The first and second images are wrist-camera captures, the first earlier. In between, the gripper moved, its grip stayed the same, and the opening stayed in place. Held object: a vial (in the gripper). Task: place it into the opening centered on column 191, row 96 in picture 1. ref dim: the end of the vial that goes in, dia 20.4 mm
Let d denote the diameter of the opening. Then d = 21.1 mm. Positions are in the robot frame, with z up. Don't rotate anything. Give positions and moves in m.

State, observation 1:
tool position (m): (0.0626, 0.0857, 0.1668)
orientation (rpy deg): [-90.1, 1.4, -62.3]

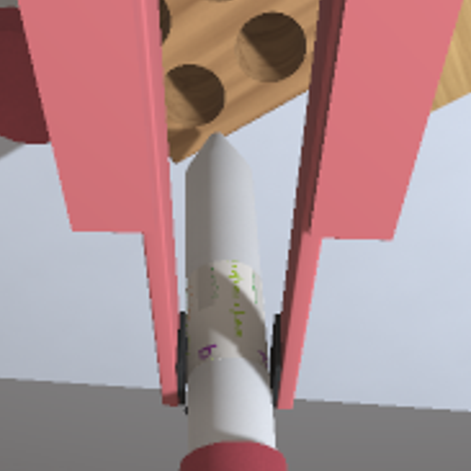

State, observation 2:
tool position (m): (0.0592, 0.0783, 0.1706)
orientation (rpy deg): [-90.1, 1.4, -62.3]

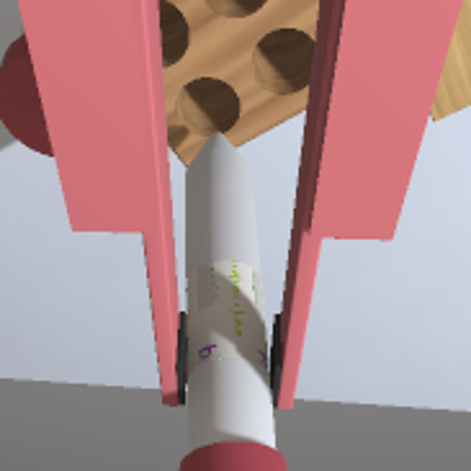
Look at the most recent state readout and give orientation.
[-90.1, 1.4, -62.3]
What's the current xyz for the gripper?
(0.0592, 0.0783, 0.1706)
